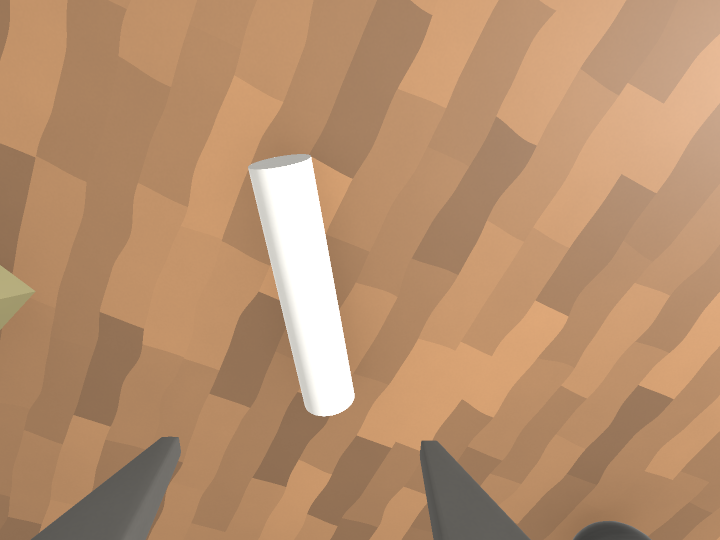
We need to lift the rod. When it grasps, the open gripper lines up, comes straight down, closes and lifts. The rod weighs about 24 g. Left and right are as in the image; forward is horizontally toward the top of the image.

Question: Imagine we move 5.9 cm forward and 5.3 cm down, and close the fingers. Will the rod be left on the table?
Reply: No

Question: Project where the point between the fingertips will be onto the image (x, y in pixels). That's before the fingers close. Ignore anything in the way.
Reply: [309, 172]

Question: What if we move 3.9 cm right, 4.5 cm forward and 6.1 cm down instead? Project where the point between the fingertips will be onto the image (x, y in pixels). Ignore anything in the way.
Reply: [429, 208]

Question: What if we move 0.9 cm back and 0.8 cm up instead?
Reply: [300, 496]

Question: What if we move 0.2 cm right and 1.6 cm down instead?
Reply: [314, 403]

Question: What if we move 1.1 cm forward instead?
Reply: [299, 412]

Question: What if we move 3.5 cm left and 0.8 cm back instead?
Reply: [168, 470]

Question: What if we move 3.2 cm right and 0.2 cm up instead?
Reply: [427, 451]

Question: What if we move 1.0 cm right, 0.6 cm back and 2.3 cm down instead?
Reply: [342, 403]

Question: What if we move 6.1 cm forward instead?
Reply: [286, 215]
